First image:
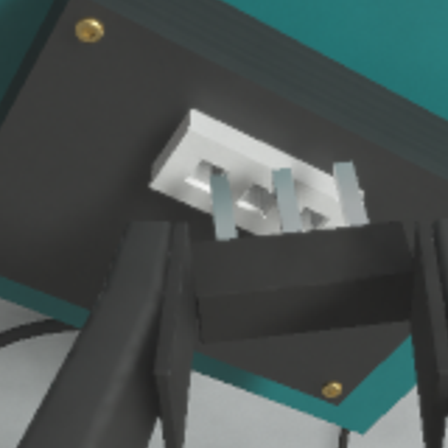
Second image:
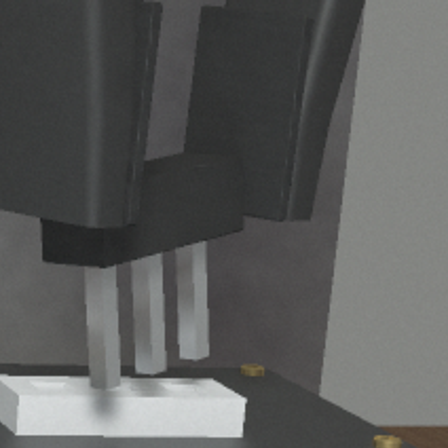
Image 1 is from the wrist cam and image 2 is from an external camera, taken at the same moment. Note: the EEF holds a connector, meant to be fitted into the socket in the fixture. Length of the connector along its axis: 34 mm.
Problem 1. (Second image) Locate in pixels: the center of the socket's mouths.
(118, 387)
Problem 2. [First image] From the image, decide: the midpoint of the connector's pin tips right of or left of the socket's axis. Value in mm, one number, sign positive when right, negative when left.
+4.5
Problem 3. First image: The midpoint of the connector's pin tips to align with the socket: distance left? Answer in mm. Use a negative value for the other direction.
+4.5
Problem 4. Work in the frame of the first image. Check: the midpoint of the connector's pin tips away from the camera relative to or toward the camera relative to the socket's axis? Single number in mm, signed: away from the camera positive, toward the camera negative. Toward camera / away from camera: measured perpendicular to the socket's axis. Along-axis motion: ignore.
-10.3
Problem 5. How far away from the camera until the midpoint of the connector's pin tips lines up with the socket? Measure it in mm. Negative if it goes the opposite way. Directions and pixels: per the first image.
+10.3
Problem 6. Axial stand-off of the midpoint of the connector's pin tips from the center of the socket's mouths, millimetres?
5.0 mm
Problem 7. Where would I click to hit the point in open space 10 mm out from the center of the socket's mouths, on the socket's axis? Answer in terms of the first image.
(258, 232)
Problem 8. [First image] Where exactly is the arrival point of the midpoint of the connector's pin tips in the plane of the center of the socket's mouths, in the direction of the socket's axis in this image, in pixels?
(280, 159)
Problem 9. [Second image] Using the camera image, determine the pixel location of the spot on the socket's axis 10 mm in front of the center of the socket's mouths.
(124, 330)
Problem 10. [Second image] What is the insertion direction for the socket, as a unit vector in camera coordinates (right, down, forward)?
[-0.06, 0.96, 0.28]
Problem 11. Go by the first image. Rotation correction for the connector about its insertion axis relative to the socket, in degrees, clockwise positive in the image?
+33
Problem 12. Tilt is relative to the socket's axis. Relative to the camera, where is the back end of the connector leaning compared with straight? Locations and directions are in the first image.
Away from the camera
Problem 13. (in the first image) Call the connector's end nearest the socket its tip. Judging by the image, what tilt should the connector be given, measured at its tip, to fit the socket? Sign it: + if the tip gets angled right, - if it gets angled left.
7°
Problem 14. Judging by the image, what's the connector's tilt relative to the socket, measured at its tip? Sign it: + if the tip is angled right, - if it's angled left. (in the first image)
-7°
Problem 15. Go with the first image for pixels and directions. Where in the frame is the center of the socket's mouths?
(258, 199)
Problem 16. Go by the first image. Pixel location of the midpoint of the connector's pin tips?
(281, 175)
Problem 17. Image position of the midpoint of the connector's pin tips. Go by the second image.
(150, 371)
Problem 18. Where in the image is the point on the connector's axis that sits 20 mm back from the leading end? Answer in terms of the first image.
(295, 251)
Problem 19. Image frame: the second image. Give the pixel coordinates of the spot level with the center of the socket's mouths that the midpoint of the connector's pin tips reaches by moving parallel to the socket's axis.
(148, 400)
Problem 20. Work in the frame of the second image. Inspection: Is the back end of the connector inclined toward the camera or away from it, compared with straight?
The back end is inclined 3° toward the camera.
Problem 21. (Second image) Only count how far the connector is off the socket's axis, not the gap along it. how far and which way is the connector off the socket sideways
5.2 mm right
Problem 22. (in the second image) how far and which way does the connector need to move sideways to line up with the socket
5.2 mm left
